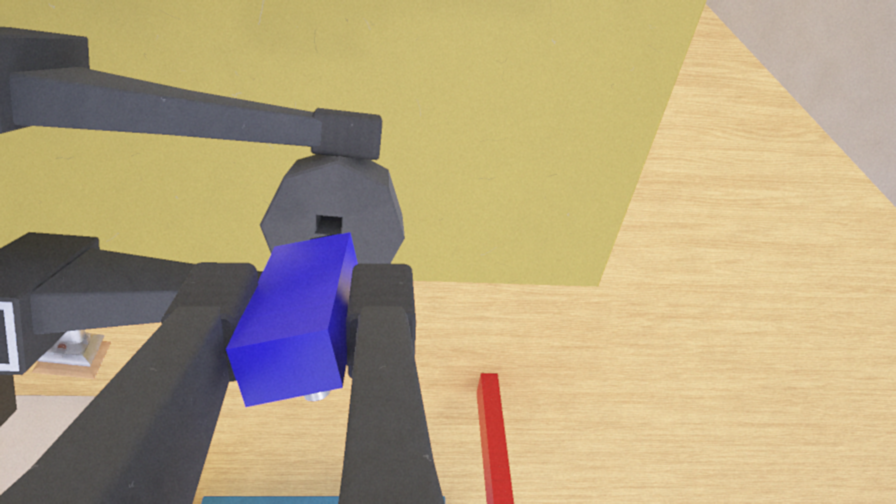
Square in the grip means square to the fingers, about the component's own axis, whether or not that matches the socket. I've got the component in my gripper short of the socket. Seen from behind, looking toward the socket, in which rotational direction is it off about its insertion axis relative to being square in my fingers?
Counter-clockwise
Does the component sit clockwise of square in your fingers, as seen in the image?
No
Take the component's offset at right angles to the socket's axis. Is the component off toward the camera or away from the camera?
away from the camera
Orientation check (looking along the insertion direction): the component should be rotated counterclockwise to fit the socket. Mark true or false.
False
